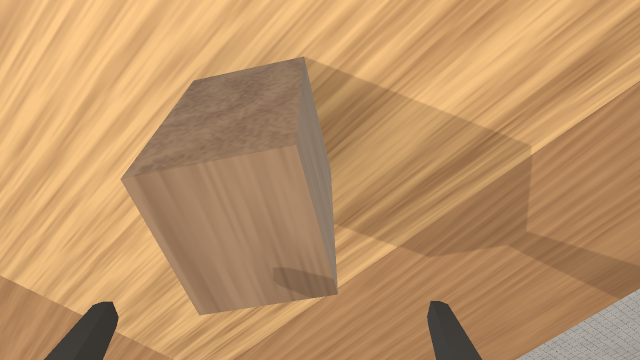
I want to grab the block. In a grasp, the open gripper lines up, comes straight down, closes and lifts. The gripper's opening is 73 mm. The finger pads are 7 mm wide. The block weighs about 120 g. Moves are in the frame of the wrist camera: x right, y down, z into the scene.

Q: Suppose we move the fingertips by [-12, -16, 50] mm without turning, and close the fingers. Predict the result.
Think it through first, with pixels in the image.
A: Open fingertips: [153, 218] and [358, 218]
Their height above the table: 50 mm
Way in: clear.
The fingers overlap it by 25 mm from their tips.
Width at the pads: 49 mm
Once gripped, the pads press on it about 10° from head-on.
Weight: about 120 g
Center of mass: [256, 173], 11 mm horizontally from the middle of where it's gripped
The pads can hold that.
Answer: It's held firmly, and lifts cleanly.
